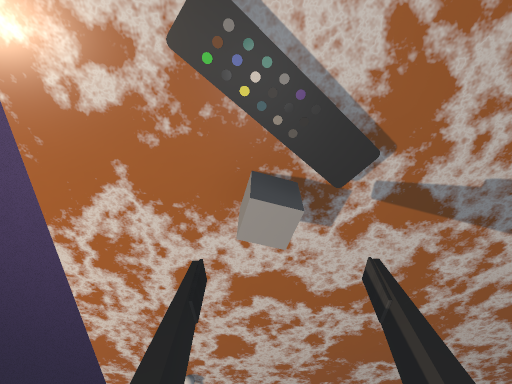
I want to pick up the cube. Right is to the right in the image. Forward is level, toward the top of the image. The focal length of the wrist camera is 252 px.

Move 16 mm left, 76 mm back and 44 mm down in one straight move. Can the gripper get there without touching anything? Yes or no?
Yes

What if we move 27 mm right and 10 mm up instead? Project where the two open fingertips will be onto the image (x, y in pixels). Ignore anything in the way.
(255, 286) and (427, 285)

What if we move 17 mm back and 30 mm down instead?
(216, 251) and (342, 249)

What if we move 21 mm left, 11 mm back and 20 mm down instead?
(179, 255) and (314, 254)

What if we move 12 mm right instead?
(227, 269) and (387, 268)
